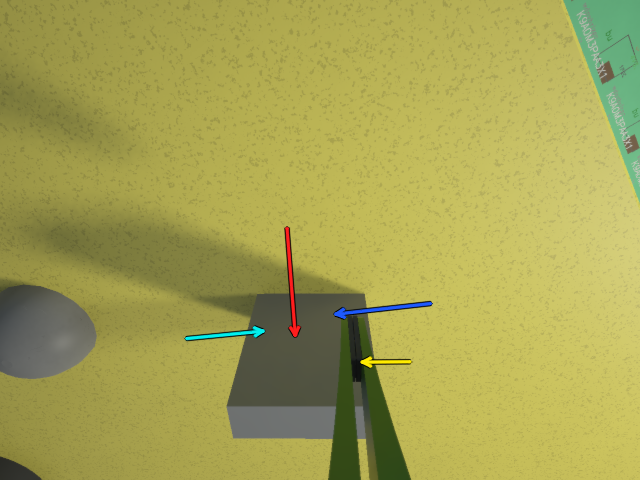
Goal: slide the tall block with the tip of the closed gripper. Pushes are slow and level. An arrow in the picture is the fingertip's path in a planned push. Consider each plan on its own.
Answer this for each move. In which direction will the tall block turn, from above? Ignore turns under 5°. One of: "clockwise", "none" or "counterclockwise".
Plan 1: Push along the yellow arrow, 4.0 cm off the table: none
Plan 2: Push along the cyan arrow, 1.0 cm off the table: none
